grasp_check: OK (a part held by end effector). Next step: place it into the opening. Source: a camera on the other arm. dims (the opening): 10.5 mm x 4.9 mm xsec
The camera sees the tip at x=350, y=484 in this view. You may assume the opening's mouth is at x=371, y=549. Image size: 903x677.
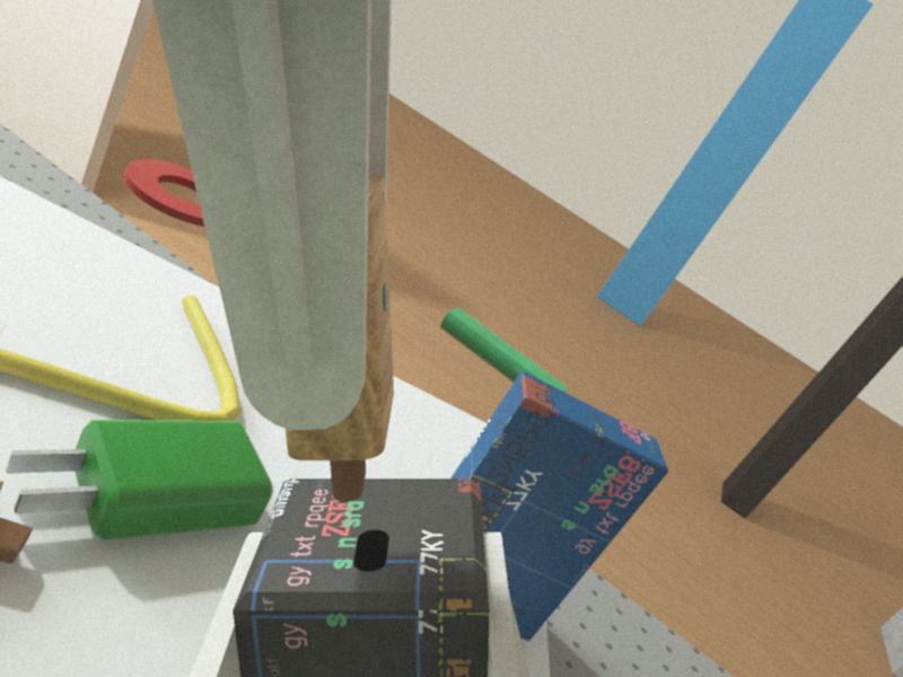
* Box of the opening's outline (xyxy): [353, 529, 389, 571]
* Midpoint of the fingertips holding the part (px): x=326, y=379
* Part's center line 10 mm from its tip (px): x=345, y=420
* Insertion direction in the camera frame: [0.00, 0.94, 0.34]
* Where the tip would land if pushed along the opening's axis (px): x=354, y=561
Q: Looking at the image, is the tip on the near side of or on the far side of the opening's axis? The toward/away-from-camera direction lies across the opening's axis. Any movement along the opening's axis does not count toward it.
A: Near side
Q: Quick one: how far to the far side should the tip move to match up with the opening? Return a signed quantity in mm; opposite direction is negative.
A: 3
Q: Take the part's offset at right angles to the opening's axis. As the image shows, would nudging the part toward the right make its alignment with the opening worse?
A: No
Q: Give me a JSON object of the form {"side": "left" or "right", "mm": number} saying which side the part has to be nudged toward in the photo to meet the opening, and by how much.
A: {"side": "right", "mm": 3}
